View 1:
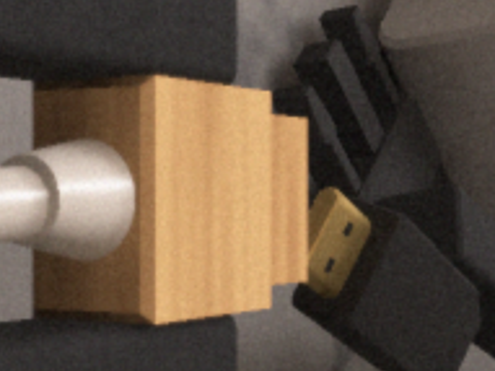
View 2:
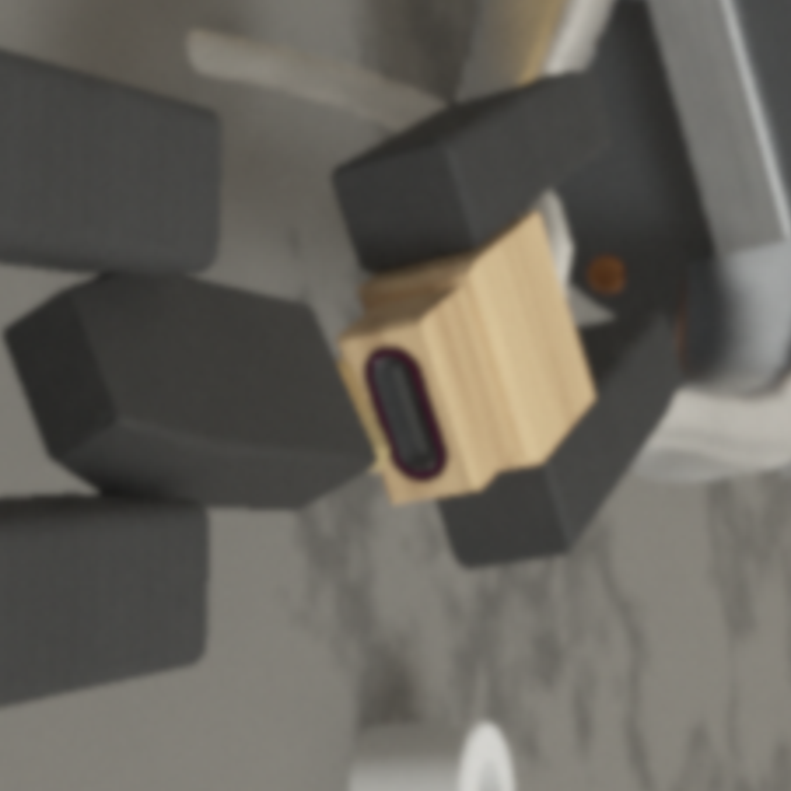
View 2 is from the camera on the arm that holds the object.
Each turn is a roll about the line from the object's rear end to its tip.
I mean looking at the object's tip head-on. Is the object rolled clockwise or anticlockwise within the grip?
Clockwise
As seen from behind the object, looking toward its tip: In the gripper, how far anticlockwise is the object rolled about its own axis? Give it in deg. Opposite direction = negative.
30.0
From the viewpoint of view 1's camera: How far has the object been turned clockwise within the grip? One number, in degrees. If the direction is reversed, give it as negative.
30.0
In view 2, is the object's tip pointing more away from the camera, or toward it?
Away
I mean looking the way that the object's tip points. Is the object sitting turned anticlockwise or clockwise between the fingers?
Anticlockwise
